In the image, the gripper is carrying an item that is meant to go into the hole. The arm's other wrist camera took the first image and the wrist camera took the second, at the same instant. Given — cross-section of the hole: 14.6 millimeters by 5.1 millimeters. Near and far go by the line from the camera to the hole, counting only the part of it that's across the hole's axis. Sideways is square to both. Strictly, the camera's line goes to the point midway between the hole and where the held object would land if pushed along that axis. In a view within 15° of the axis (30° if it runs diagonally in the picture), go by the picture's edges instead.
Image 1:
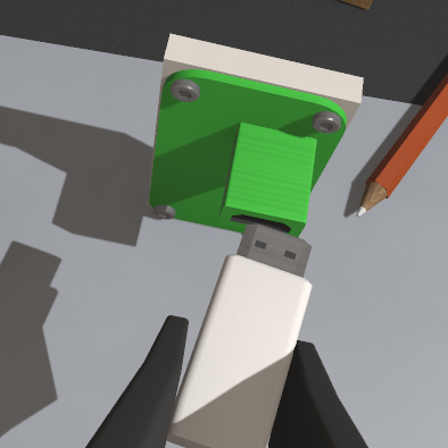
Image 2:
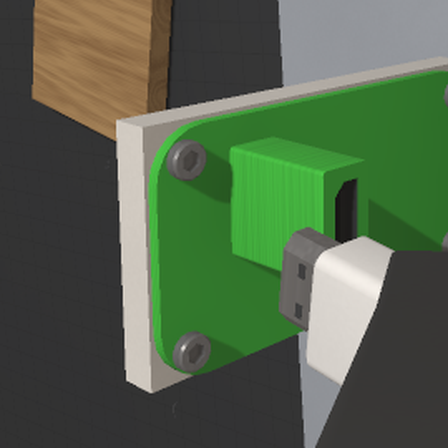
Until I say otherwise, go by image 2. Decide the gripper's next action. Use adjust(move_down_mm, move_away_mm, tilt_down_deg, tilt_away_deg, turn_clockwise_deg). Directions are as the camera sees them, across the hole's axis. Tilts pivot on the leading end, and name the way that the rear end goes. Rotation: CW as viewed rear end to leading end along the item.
adjust(-9.9, 21.1, -7, -4, 1)
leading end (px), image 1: (279, 235)
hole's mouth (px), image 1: (261, 223)
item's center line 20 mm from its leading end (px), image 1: (250, 326)
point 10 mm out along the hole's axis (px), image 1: (255, 261)
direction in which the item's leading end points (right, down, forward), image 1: [0.30, -0.83, 0.47]
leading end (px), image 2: (291, 274)
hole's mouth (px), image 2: (346, 223)
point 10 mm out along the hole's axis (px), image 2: (390, 236)
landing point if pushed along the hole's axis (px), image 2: (234, 254)
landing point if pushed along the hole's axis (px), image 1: (287, 181)
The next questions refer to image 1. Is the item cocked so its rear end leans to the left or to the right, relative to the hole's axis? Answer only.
left
